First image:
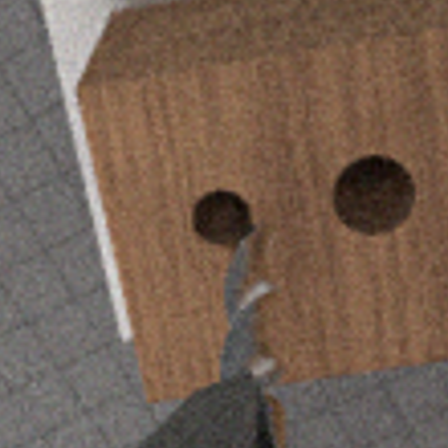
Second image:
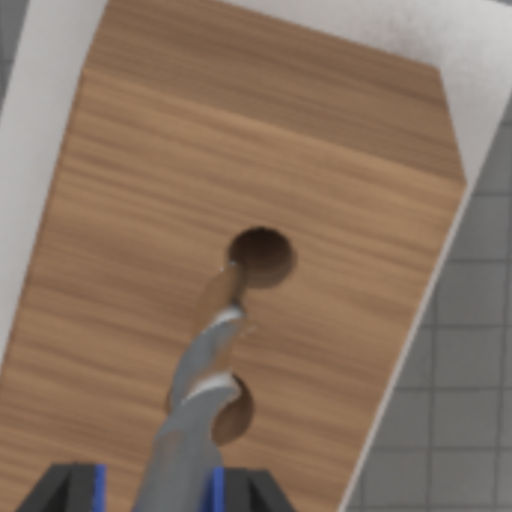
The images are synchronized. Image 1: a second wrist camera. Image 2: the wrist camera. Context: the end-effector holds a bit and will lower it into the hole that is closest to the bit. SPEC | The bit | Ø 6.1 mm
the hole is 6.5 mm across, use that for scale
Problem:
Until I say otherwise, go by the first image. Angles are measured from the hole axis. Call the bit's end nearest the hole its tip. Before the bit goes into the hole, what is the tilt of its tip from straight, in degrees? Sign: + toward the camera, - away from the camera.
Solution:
+4°
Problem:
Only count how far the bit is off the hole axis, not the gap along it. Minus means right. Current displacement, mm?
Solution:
-3.5 mm
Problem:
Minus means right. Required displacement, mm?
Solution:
3.5 mm
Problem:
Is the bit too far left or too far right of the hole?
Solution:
right
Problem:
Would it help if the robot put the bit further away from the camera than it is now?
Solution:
No
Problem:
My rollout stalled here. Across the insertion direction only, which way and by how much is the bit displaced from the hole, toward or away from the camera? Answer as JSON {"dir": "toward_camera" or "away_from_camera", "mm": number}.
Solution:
{"dir": "away_from_camera", "mm": 1.0}
